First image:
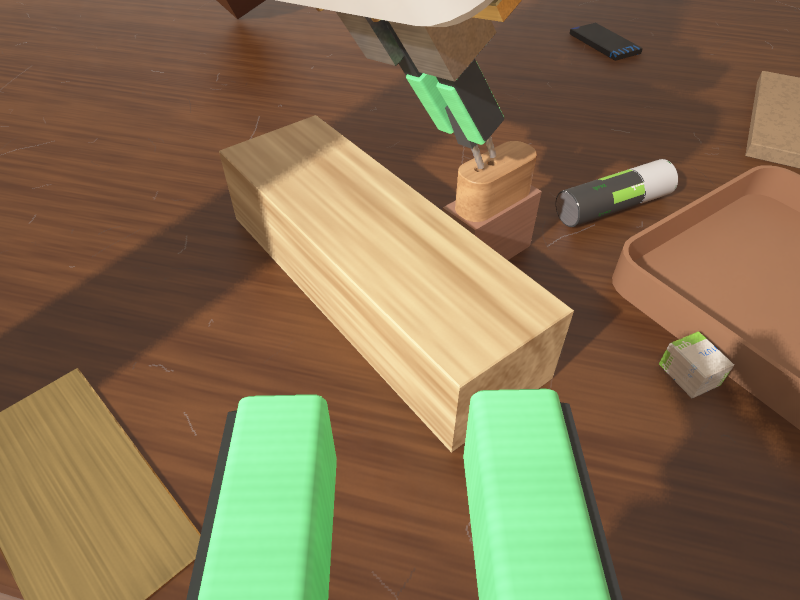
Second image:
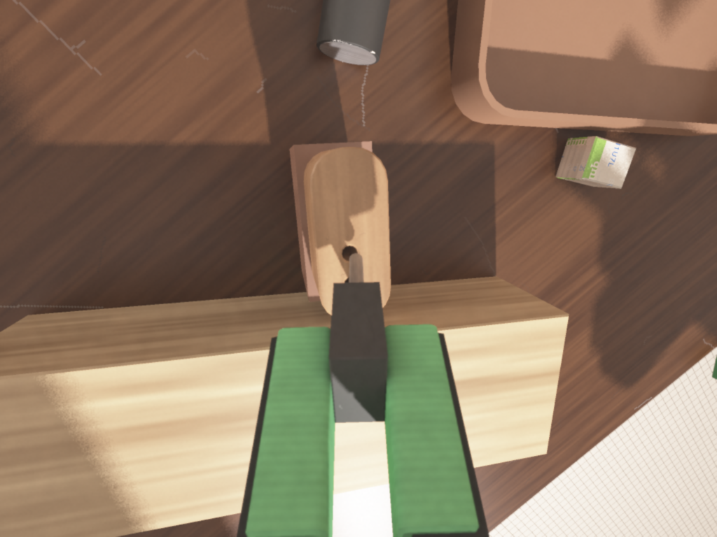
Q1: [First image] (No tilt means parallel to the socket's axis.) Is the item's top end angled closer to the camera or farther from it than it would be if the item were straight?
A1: It's angled closer to the camera.
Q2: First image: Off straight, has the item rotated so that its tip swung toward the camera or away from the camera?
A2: Away from the camera
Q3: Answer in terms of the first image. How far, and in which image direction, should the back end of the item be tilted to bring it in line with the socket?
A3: 20° to the right
